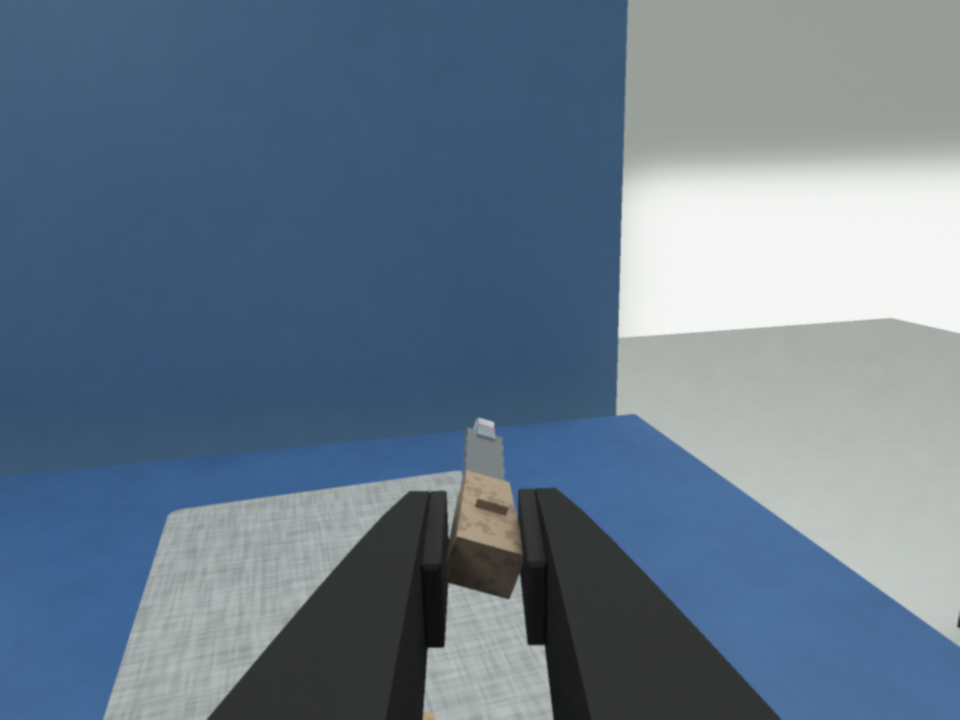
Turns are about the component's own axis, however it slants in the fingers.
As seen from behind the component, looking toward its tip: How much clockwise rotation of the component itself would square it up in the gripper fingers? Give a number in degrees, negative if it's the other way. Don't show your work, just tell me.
-19

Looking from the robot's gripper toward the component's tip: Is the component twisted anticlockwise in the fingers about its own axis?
no

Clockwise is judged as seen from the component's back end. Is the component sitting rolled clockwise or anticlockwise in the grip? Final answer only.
clockwise

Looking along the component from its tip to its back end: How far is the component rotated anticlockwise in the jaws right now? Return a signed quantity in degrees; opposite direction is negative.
+19
